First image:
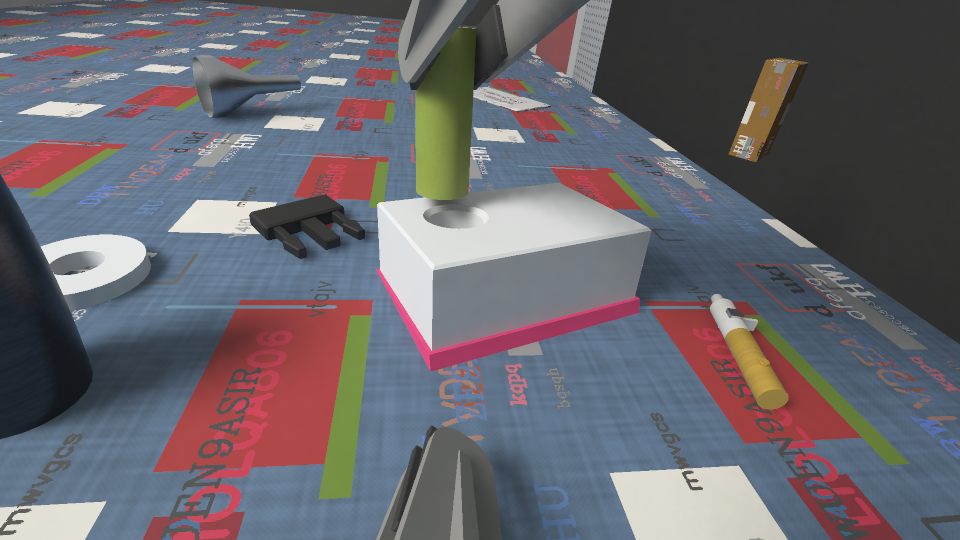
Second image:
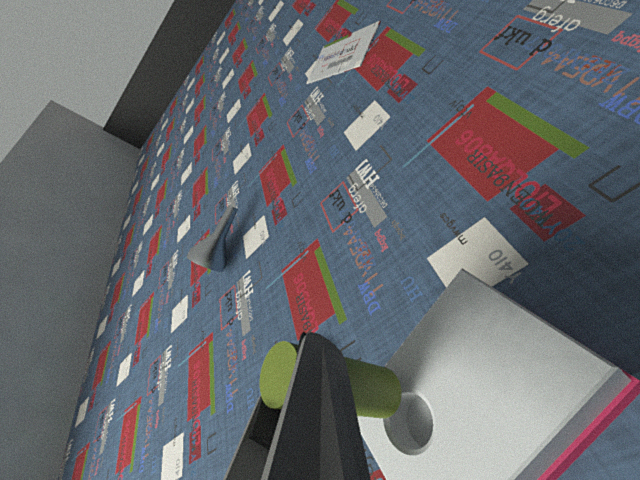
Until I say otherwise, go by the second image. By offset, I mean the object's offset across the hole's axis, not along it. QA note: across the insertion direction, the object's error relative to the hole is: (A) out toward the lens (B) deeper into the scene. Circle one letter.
B
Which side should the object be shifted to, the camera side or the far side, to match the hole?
The camera side, 9.8 mm.
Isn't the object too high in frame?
Yes
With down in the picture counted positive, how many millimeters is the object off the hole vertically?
-9.2 mm
